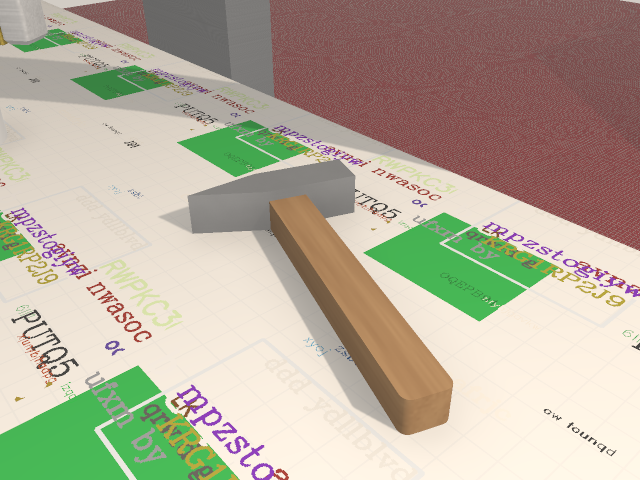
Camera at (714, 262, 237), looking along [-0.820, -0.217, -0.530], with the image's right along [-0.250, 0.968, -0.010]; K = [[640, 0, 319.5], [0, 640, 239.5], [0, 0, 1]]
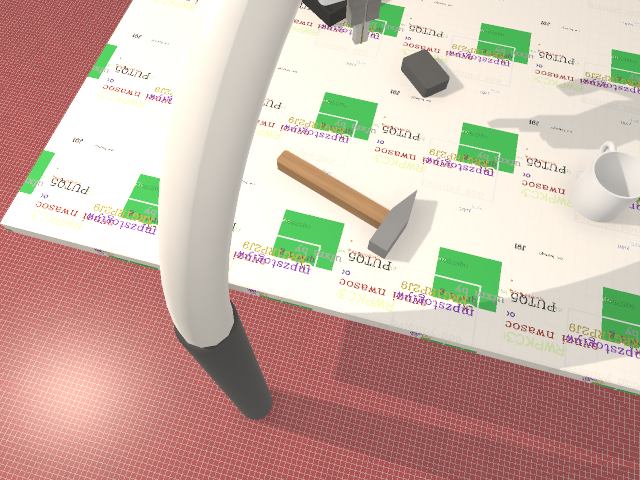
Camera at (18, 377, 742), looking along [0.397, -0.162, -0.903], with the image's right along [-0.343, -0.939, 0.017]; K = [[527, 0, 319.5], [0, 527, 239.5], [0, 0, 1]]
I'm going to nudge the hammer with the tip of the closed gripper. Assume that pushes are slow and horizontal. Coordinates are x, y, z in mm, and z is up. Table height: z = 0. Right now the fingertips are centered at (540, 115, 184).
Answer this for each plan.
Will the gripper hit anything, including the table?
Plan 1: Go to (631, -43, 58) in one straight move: No.
